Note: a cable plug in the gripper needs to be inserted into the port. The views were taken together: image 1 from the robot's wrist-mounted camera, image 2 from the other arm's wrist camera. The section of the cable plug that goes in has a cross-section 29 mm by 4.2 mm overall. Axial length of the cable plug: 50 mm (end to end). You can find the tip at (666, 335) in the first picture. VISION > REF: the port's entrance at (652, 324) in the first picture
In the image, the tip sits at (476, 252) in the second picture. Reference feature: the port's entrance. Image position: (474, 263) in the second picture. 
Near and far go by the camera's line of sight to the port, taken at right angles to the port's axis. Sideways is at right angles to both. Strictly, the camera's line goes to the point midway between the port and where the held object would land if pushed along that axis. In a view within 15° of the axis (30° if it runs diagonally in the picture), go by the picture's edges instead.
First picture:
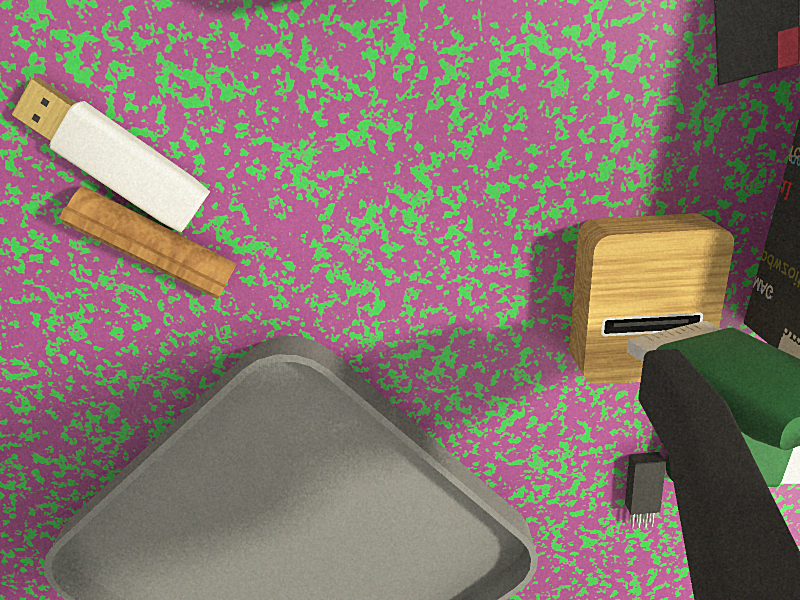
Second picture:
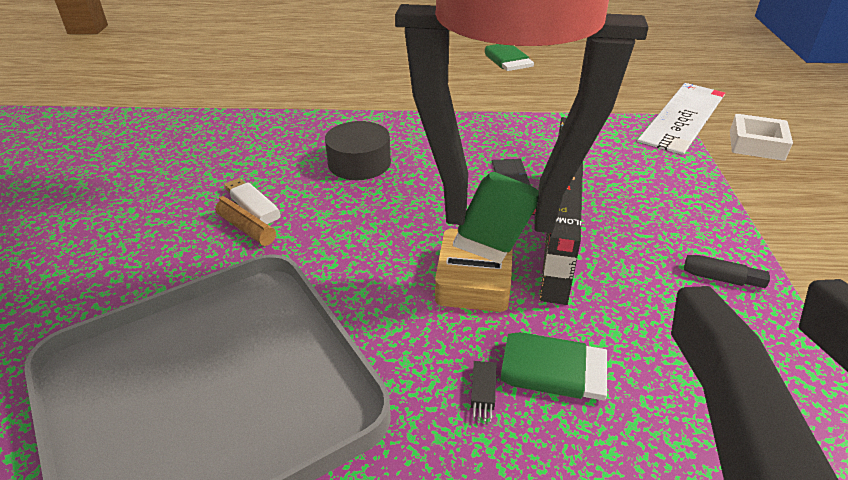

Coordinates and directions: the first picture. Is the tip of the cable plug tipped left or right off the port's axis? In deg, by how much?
14.8 degrees left
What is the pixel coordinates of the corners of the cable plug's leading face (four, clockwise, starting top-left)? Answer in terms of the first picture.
(627, 339), (705, 320), (703, 332), (626, 352)
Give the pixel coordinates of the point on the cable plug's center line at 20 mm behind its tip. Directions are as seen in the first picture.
(720, 365)
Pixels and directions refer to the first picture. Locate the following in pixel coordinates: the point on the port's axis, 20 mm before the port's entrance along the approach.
(680, 356)
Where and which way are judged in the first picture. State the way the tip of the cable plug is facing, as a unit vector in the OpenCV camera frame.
[-0.37, -0.35, 0.86]
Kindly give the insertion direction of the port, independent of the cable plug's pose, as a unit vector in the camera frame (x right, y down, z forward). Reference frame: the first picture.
[-0.04, -0.41, 0.91]
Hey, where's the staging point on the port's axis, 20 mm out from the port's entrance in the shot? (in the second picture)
(475, 235)
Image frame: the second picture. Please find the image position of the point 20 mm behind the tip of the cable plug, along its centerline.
(491, 226)
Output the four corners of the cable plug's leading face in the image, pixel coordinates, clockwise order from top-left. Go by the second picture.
(453, 241), (501, 259), (500, 264), (452, 246)
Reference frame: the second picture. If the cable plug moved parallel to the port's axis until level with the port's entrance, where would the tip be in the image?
(476, 263)
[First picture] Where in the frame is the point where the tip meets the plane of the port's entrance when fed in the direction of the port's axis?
(656, 324)
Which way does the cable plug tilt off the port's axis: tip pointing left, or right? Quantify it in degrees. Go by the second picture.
19.2 degrees left
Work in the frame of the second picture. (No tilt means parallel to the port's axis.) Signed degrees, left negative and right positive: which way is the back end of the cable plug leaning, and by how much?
+19.2°
